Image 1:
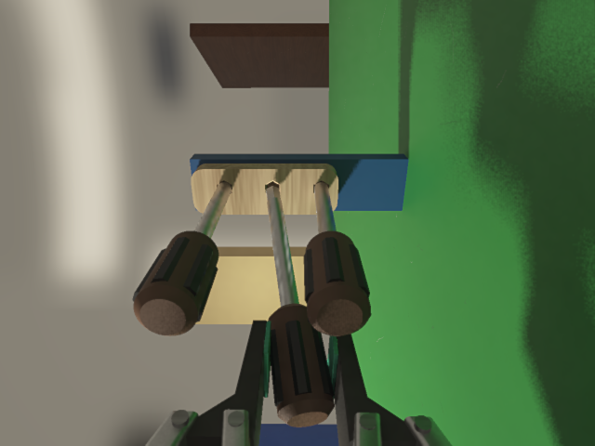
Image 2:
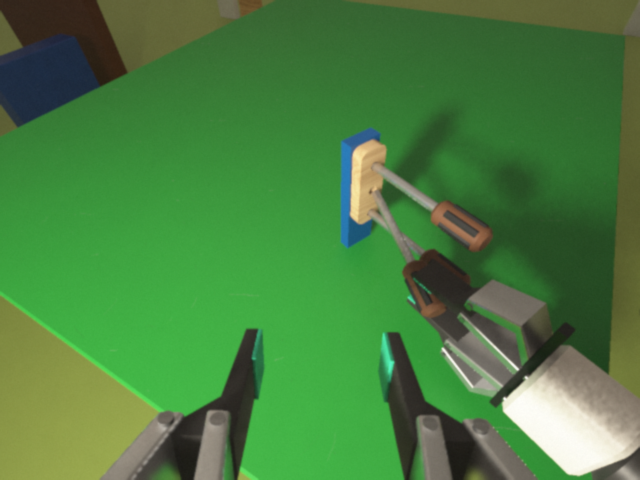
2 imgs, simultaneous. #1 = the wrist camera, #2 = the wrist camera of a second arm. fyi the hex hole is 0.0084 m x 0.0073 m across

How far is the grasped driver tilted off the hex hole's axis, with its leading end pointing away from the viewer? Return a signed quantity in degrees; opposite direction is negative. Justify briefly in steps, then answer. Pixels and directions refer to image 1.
Leading end at (272, 190)
50 mm back along its center line: (283, 260)
If it were straight, that would be at (265, 232)
The difference has a component of 29.2 px away from the viewer
At about 1.94 px/mm, that's 29.2 / 1.94 = 15.1 mm
Its tail end leans asin(15.1 / 50) = 18° that way, so its leading end points toward the viewer
Final answer: -18
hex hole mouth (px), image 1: (272, 188)
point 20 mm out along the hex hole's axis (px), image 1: (270, 202)
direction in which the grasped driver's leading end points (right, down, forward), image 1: [-0.14, -0.71, 0.69]
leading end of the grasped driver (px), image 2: (375, 192)
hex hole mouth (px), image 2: (372, 190)
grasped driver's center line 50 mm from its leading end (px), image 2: (397, 236)
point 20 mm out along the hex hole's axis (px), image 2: (388, 202)
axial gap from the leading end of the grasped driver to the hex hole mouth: 3.2 mm
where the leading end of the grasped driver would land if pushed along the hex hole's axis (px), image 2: (372, 190)
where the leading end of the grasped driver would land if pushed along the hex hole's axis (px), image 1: (272, 188)
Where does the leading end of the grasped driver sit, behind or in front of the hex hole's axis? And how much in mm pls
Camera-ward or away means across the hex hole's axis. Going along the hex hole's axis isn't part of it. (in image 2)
0.0 mm
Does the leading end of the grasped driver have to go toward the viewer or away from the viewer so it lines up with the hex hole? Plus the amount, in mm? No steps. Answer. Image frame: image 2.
0.0 mm
